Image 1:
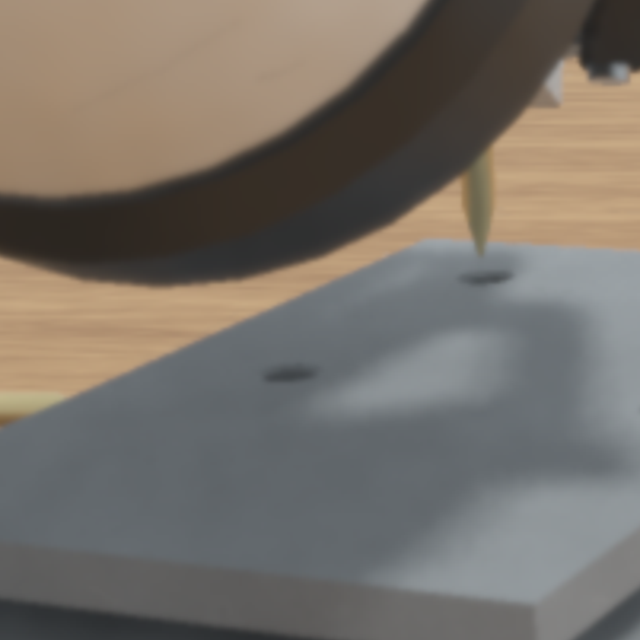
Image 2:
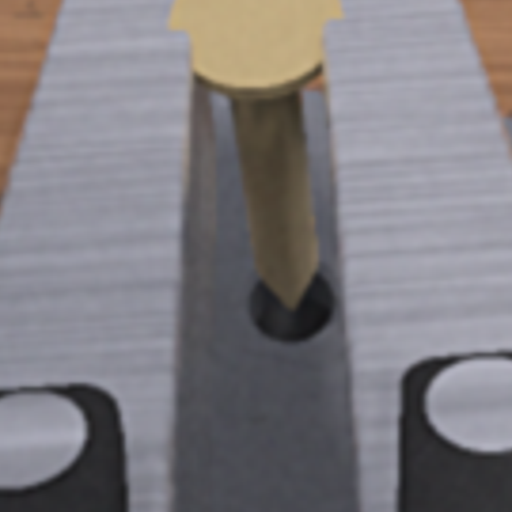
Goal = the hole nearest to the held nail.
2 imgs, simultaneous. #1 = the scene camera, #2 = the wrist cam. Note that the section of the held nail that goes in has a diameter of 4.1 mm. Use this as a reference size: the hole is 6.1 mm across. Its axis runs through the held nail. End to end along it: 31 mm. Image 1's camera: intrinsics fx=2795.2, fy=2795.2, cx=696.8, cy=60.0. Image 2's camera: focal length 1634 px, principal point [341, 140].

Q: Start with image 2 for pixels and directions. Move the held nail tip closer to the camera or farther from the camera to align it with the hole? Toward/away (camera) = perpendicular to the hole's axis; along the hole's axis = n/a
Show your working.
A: Image 2: tip at [291, 305], hole at [291, 299]
Image 1: tip at [480, 255], hole at [485, 277]
Let g be the gap along the axis, d the offset away from image 2's camera, and s the offset to the right in image 2
s ≈ 0.0 mm
In image 2 it looks -0.4 mm out along the axis: 0.46 g + 0.89 d = -0.4
In image 1 it looks 2.6 mm out along the axis: 0.97 g + 0.23 d - 0.04 s = 2.6
Solving: g = 3.2 mm, d = -2.1 mm
So: Farther
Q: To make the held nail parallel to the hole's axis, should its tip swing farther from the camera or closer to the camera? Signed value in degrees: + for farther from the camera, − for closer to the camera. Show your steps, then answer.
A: If it were straight, the held nail would be seen about 27° from end-on
It's seen about 29° from end-on
Its back end leans 29 - 27 = 2° farther from the camera, so its tip points closer to the camera
So: +2
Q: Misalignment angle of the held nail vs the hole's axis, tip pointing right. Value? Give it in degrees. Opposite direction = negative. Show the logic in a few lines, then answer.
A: Tip at [291, 305]
30 mm back along its center line: [257, 28]
If it were straight, that would be at [256, 40]
The difference has a component of 2.4 px right
At about 19.24 px/mm, that's 2.4 / 19.24 = 0.1 mm
Its back end leans asin(0.1 / 30) = 0° that way
So: 0
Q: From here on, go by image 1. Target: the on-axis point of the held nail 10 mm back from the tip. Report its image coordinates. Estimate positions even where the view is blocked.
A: [477, 173]
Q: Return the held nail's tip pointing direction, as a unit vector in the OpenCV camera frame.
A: [0.03, 0.99, 0.13]
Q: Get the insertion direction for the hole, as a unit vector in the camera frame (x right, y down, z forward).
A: [0.04, 0.99, 0.16]
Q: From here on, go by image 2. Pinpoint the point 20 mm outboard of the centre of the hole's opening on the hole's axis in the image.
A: [270, 144]
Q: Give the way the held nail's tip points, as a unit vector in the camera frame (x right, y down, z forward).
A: [0.04, 0.57, 0.82]
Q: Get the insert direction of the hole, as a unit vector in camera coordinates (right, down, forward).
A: [0.04, 0.54, 0.84]
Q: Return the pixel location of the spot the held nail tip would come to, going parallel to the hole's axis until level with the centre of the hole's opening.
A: [294, 327]
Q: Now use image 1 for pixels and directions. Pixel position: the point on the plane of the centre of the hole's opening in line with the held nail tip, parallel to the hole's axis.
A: [482, 281]
